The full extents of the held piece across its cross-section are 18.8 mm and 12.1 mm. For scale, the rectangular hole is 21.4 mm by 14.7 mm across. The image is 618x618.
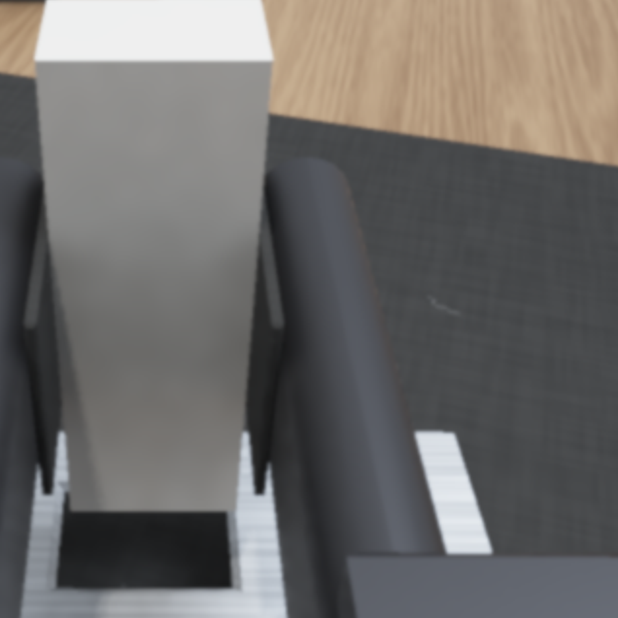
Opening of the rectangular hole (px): [144, 533]
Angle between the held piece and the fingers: 91.1°
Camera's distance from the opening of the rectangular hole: 12.9 cm
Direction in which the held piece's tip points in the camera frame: [0.01, 0.79, 0.62]
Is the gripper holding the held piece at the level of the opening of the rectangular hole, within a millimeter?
No
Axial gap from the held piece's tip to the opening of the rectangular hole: 11.9 mm
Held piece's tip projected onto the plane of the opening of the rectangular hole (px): [153, 533]
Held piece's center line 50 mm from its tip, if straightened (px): [153, 87]
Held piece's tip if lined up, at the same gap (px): [143, 470]
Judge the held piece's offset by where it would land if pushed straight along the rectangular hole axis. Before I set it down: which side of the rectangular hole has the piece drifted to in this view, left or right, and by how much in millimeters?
Right, 1.1 millimeters
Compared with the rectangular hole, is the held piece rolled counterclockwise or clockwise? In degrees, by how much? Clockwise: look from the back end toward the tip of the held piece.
0.0°
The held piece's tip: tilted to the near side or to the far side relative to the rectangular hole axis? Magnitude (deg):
Far side, 0.2°
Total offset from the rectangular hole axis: 1.1 mm
